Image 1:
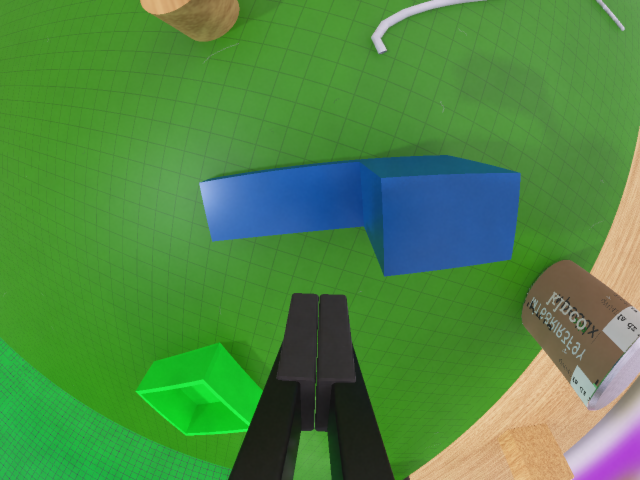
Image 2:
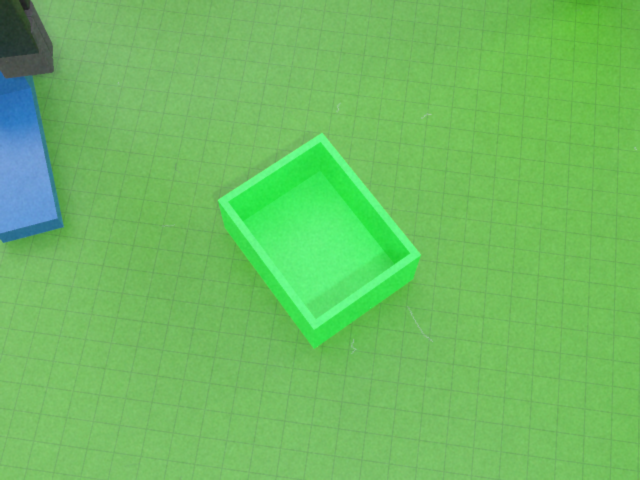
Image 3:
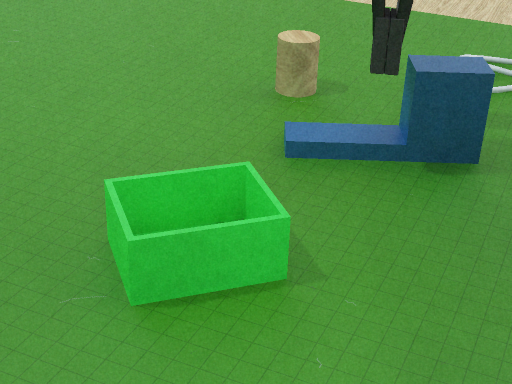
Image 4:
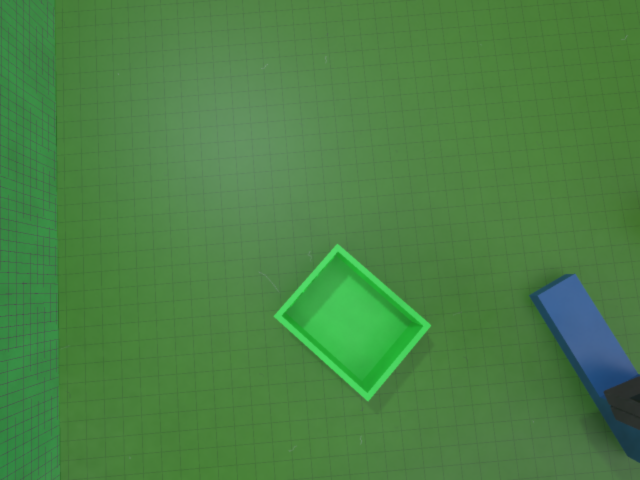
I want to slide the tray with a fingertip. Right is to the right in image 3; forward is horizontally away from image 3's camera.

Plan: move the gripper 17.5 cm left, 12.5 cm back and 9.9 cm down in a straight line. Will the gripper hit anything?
Yes
